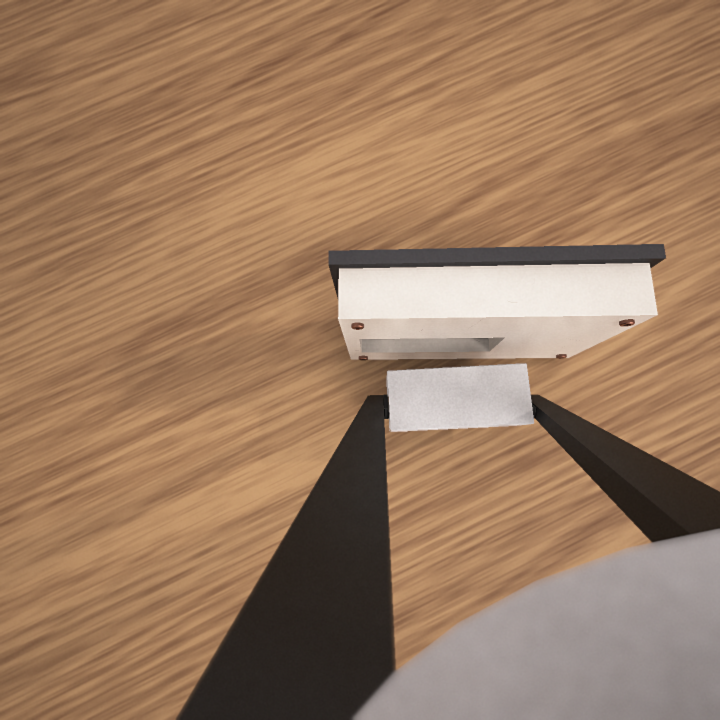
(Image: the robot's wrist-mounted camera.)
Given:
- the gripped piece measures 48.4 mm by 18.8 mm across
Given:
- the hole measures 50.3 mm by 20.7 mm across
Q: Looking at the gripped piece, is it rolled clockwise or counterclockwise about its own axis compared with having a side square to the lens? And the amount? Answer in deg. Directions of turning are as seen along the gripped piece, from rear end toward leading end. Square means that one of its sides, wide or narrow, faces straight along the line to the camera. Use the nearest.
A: 11° clockwise
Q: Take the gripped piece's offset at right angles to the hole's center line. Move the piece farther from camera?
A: No
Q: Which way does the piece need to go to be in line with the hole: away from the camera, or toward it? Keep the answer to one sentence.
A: It needs to go toward the camera.
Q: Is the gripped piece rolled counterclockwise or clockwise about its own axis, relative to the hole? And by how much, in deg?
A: 0°
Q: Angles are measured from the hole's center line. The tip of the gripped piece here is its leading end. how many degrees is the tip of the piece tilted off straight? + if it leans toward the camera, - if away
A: +2°
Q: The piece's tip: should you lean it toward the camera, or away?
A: away
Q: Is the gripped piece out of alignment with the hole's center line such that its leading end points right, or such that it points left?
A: Left
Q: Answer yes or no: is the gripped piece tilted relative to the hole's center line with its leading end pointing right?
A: No
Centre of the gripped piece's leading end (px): [451, 371]
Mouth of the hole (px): [428, 345]
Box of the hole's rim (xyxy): [359, 337, 505, 352]
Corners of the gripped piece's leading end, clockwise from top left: [387, 370], [526, 362], [509, 371], [386, 378]
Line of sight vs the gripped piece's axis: 81°
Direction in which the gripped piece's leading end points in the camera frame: [-0.05, -0.98, 0.19]
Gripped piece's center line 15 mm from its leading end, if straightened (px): [453, 411]
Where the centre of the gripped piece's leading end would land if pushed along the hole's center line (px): [450, 347]
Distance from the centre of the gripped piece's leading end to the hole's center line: 9.0 mm
